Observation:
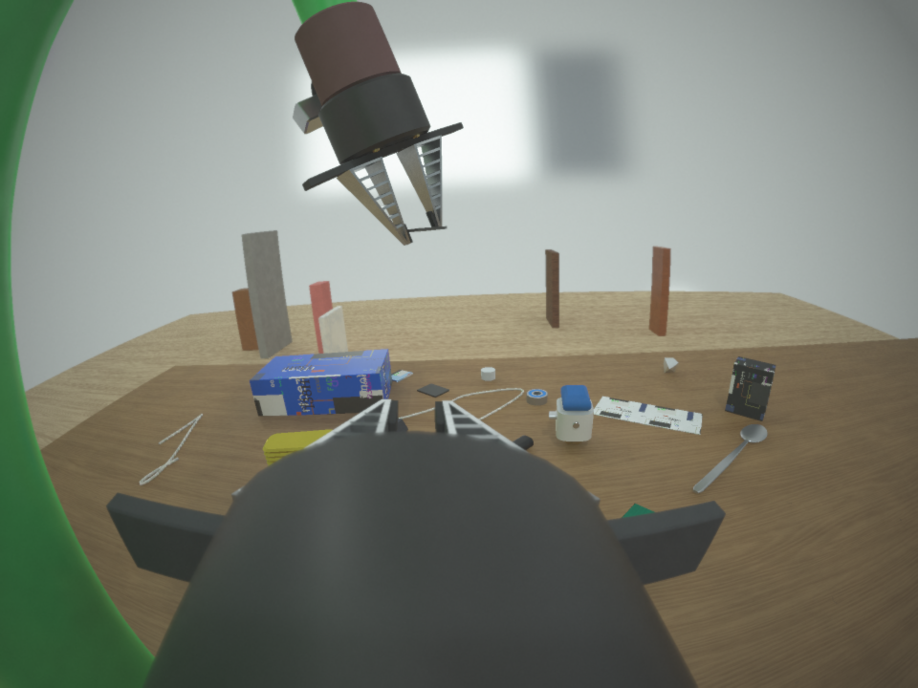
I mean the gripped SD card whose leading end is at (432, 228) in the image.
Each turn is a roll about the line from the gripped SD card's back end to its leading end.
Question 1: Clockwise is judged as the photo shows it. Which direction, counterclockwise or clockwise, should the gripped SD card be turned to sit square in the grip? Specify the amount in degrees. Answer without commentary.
counterclockwise, 20.1°
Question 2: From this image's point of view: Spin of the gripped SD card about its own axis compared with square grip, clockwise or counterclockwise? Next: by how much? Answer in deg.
clockwise, 20.1°
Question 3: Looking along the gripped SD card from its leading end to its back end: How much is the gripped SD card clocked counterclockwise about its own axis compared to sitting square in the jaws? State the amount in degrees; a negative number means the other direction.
-20.1
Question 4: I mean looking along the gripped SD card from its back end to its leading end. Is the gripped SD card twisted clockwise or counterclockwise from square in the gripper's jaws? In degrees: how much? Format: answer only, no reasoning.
counterclockwise, 20.1°
